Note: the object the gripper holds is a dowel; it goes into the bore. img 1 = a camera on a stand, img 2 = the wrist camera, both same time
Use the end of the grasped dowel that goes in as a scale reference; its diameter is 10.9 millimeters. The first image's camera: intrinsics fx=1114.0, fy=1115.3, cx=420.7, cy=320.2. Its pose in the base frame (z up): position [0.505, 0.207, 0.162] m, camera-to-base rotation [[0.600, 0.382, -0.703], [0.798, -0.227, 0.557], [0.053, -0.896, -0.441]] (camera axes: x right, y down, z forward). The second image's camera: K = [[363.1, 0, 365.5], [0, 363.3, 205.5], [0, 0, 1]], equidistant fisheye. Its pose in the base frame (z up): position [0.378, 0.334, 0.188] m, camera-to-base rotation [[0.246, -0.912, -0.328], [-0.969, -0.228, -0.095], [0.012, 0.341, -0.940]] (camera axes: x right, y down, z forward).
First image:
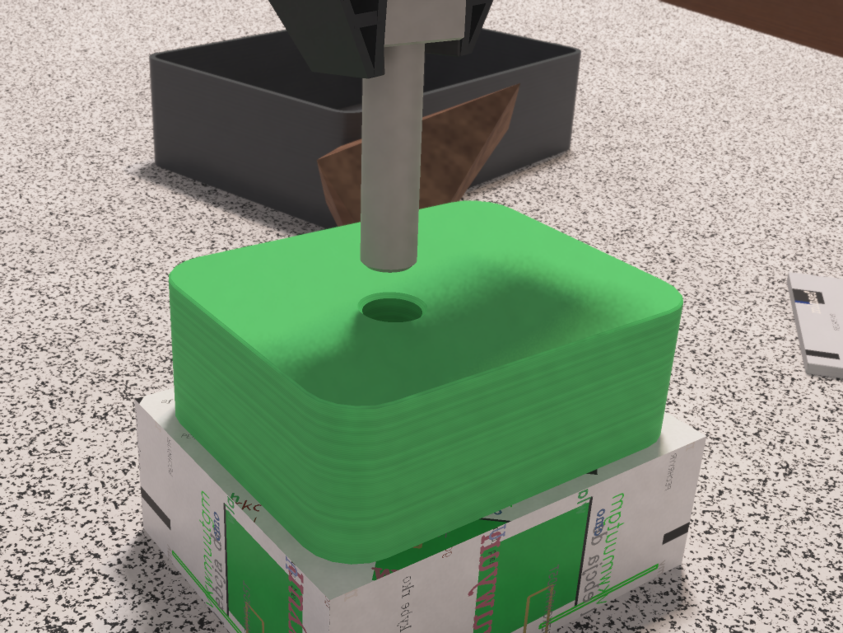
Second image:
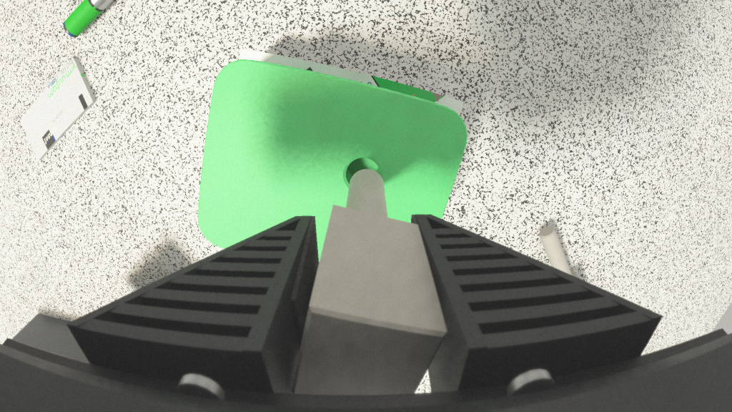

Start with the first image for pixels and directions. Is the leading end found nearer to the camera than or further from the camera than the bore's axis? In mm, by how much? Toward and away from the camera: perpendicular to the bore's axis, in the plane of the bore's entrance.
0.5 mm nearer
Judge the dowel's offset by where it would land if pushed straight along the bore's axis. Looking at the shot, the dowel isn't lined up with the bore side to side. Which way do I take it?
Right
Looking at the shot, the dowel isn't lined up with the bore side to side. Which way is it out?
Left
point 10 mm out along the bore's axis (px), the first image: (394, 259)
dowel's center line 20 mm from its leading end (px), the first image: (391, 162)
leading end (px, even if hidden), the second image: (366, 184)
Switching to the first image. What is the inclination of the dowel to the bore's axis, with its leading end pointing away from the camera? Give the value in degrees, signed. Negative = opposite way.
-2
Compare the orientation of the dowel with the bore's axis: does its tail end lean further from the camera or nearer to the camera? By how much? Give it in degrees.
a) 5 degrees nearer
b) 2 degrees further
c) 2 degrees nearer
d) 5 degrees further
b
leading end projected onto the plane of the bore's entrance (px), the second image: (366, 176)
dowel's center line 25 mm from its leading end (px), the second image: (366, 216)
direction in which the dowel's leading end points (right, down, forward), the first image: [-0.04, 0.91, 0.40]
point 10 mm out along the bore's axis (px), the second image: (363, 183)
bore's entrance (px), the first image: (392, 306)
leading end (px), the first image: (388, 264)
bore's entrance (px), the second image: (362, 175)
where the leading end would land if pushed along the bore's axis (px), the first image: (386, 307)
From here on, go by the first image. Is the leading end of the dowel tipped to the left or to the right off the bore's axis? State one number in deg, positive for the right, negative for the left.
+1
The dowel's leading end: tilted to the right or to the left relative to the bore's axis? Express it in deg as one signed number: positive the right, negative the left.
+1
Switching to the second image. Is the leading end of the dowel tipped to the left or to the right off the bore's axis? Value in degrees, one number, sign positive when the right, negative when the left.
+1
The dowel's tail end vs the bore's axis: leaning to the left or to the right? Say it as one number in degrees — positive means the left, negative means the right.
+1
